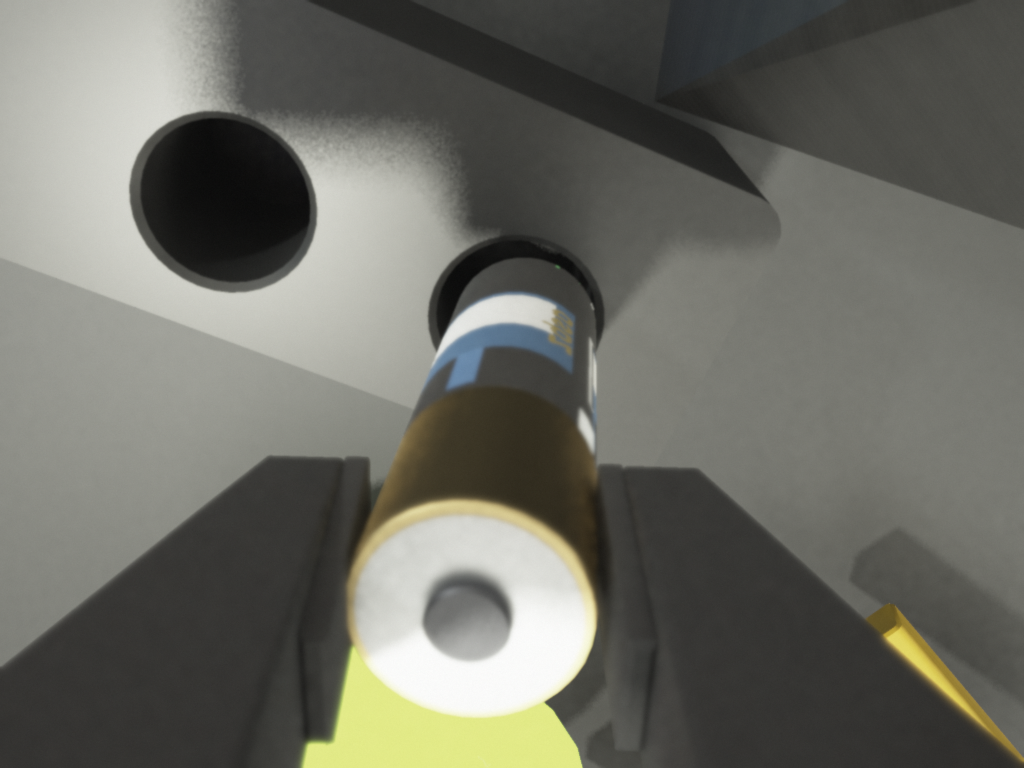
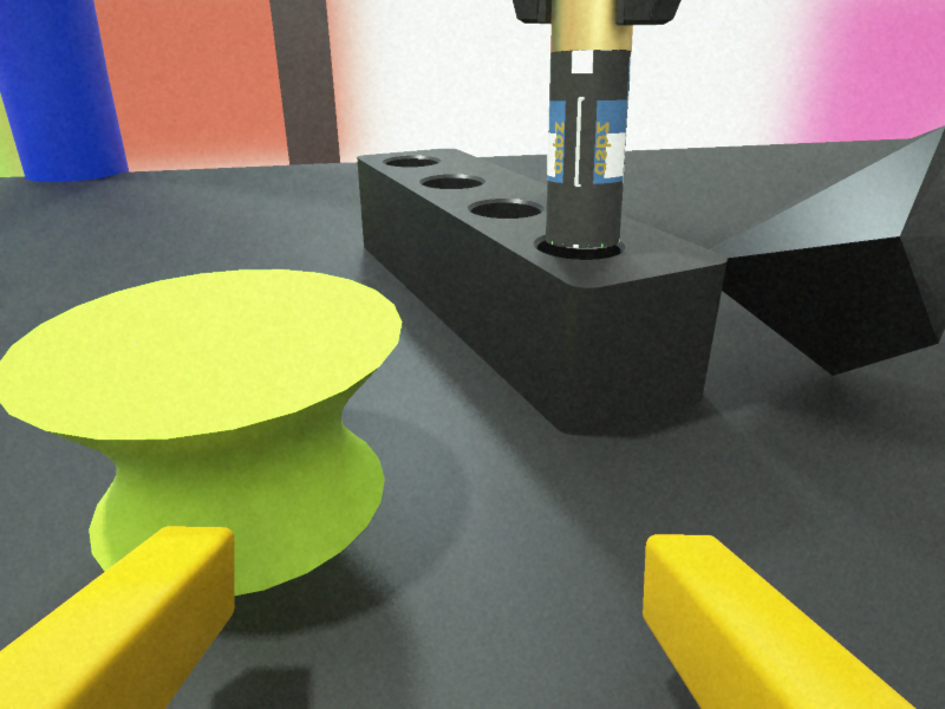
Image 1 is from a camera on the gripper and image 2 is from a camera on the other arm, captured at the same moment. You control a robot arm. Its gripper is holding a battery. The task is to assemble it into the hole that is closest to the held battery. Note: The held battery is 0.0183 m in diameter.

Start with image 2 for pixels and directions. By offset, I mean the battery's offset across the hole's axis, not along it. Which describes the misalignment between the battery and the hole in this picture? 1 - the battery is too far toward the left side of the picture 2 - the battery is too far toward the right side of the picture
2

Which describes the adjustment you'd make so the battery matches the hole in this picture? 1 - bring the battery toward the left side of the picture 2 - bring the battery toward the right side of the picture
1

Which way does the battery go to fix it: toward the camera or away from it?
Away from the camera, 0.9 mm.

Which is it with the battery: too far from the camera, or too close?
Too close to the camera, 0.9 mm.

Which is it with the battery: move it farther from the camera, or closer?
Move it farther from the camera, 0.9 mm.

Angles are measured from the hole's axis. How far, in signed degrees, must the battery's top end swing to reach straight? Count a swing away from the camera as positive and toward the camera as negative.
-6°

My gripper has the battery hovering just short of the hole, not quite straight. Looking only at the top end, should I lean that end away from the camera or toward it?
Toward the camera.

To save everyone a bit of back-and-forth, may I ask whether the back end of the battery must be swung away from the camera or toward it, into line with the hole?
Toward

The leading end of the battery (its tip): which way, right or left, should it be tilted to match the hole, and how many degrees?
Left, 2°

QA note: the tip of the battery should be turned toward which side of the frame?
Left
